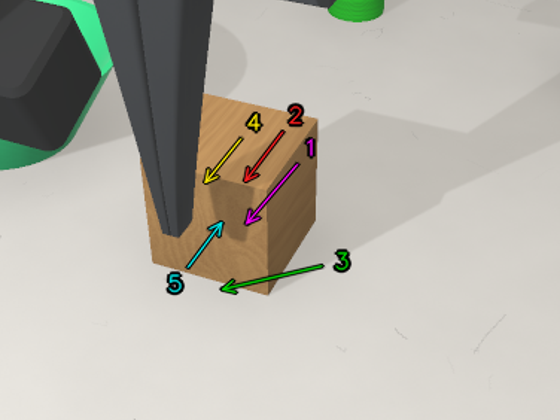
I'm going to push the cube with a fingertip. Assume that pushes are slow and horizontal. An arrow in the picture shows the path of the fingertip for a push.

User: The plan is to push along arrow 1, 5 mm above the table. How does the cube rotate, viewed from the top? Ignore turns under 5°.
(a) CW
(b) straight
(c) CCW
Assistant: b
